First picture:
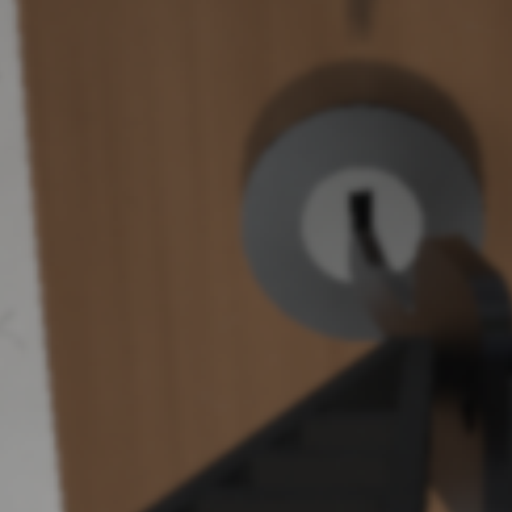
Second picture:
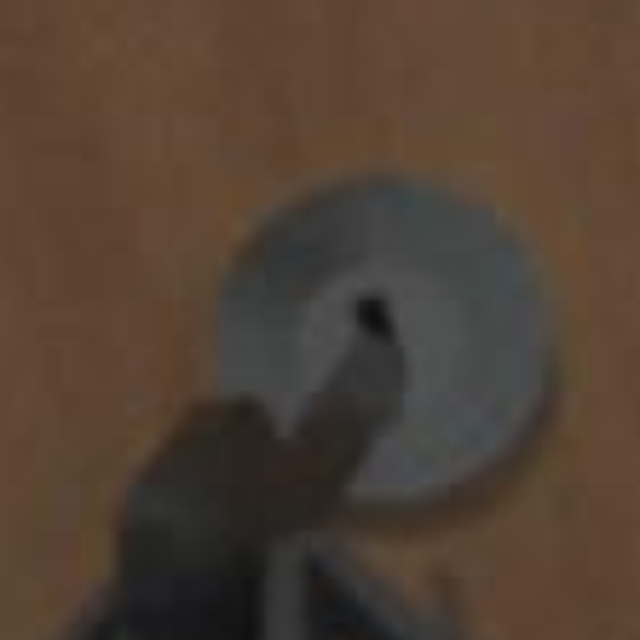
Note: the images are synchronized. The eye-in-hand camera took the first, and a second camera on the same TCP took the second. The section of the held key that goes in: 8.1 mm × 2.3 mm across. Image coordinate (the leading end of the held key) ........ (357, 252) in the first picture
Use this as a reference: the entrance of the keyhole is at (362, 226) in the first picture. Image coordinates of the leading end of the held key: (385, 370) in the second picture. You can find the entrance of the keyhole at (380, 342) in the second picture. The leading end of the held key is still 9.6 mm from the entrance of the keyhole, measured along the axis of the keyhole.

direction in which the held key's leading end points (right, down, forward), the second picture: [0.31, -0.32, 0.90]
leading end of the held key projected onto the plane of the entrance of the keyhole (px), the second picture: (379, 335)
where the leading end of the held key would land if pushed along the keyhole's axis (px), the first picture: (361, 231)

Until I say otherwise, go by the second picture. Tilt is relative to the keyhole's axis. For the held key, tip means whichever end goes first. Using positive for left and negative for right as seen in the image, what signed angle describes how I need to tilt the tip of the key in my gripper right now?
15.5°

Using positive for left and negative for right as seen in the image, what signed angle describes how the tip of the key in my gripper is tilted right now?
-15.5°
